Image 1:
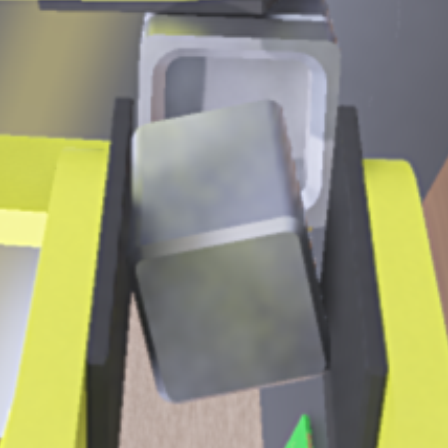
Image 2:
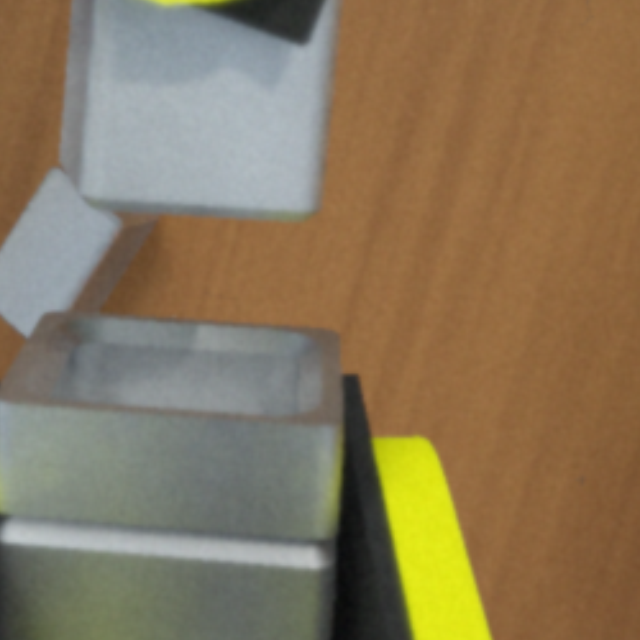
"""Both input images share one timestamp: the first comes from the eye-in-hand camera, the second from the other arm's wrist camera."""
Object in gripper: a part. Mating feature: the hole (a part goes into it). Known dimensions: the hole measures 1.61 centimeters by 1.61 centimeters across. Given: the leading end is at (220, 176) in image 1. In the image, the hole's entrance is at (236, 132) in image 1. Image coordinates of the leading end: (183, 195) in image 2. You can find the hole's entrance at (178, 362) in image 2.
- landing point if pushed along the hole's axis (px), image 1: (219, 131)
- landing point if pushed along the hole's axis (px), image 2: (176, 371)
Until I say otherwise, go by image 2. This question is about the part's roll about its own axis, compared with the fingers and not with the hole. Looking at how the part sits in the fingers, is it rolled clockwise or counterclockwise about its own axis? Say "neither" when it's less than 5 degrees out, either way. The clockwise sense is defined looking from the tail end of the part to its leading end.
counterclockwise
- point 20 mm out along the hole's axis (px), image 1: (240, 213)
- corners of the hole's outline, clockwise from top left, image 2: (76, 322), (300, 337), (298, 410), (40, 391)
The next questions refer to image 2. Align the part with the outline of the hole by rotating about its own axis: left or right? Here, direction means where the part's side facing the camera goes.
left
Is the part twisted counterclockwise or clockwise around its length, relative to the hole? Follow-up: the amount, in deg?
14 degrees counterclockwise
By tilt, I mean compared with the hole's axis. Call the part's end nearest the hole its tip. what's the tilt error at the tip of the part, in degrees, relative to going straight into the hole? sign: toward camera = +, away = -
+2°
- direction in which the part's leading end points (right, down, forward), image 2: [-0.08, 0.99, 0.12]
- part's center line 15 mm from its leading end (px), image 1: (226, 253)
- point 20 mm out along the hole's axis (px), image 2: (191, 66)
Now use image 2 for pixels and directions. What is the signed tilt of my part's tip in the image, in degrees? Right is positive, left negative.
-3°
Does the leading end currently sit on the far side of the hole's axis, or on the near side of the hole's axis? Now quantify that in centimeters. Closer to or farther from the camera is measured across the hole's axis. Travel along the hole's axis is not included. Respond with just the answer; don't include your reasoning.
0.2 cm to the near side
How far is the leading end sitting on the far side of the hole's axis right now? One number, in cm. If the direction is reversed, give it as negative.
-0.2
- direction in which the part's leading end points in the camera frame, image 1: [-0.02, -0.24, 0.97]
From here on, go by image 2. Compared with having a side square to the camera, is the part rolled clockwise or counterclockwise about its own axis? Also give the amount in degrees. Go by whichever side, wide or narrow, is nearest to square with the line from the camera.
10 degrees counterclockwise
